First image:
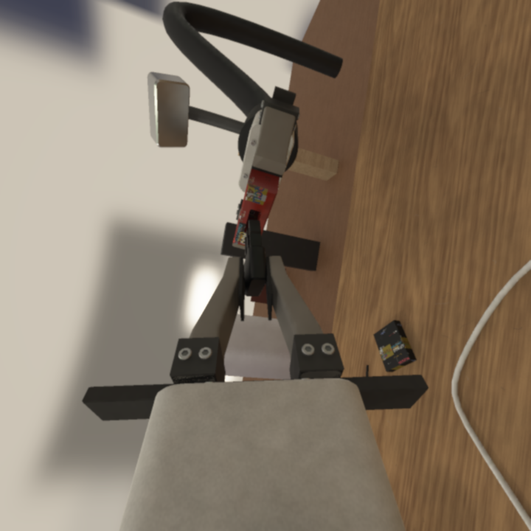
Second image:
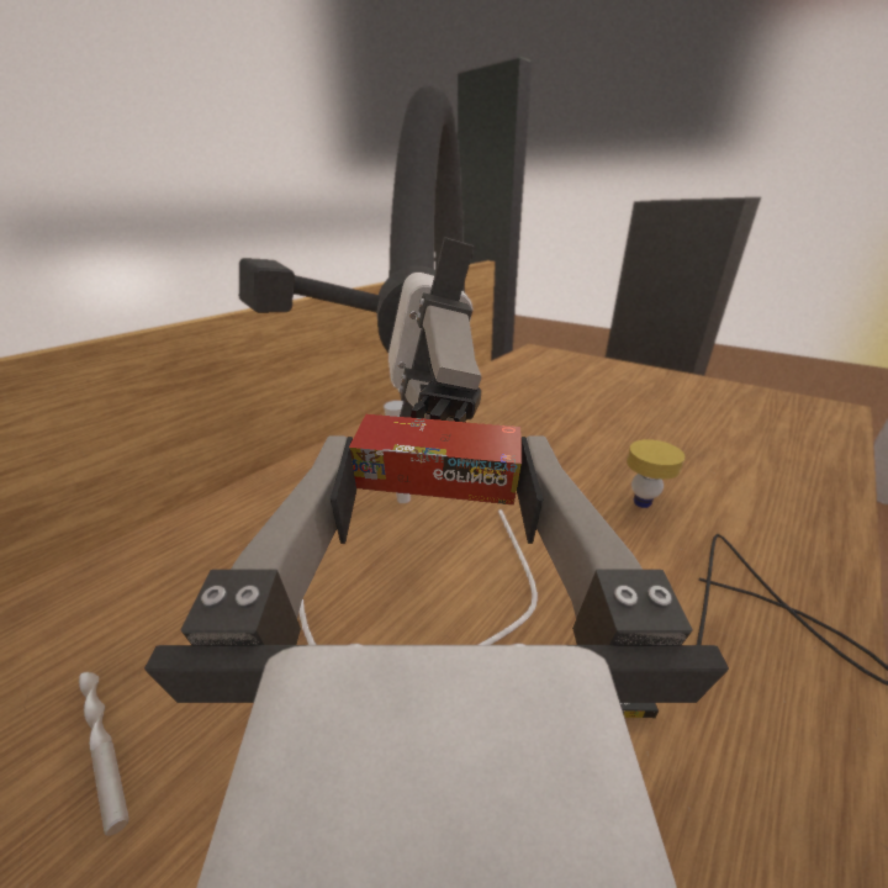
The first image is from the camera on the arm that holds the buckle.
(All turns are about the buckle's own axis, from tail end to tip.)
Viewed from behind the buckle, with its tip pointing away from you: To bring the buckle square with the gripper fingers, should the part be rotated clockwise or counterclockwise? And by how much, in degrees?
counterclockwise, 10°
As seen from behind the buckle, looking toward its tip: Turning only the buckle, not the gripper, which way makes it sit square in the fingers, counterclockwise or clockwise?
counterclockwise
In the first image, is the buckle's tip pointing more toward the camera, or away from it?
away
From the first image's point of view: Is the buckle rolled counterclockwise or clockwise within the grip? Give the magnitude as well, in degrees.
clockwise, 10°
